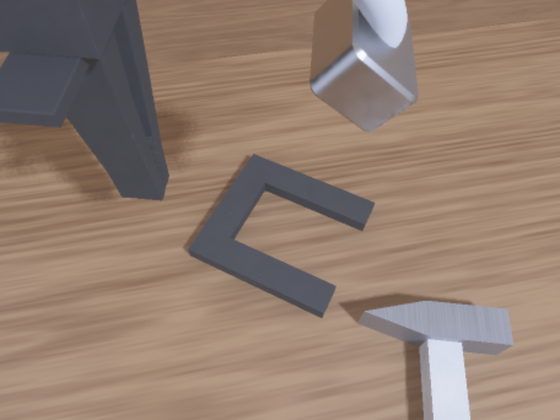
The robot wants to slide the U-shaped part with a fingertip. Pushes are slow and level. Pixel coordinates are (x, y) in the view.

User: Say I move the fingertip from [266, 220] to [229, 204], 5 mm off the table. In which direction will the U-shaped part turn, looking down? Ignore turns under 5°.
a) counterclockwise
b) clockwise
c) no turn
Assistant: c

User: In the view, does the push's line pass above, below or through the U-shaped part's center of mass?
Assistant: Through it

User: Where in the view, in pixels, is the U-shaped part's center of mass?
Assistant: [274, 224]

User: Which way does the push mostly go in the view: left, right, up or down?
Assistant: left
